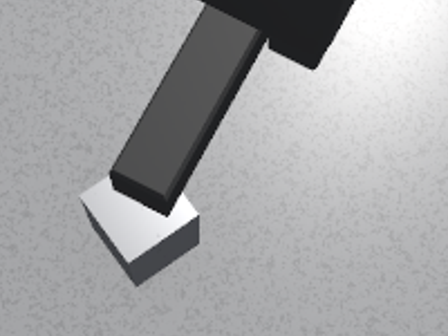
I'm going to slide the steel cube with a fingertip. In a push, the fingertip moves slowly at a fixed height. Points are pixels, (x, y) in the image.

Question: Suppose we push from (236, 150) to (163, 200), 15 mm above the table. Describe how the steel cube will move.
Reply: It slides along with almost no turn.
